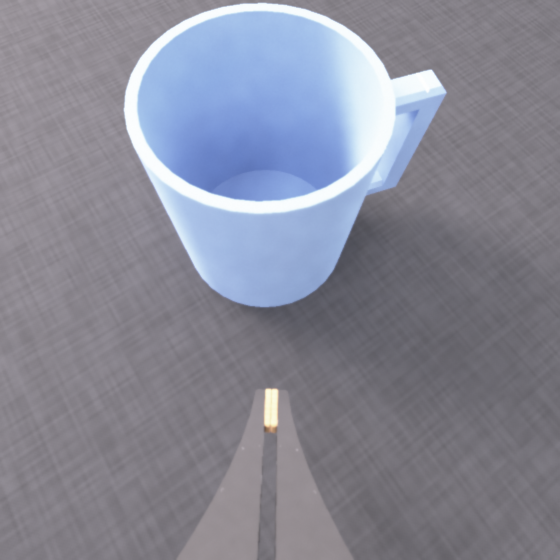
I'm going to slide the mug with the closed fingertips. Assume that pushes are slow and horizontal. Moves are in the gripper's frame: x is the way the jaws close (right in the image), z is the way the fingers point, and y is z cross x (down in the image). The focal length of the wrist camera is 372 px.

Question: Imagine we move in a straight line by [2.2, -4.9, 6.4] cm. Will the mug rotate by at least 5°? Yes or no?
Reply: Yes

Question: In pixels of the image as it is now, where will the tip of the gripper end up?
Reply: [327, 201]

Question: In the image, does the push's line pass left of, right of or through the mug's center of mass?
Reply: Right of it

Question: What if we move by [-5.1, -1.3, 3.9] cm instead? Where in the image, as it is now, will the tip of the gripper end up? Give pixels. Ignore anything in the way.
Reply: [157, 296]

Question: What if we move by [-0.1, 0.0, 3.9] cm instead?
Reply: [271, 324]
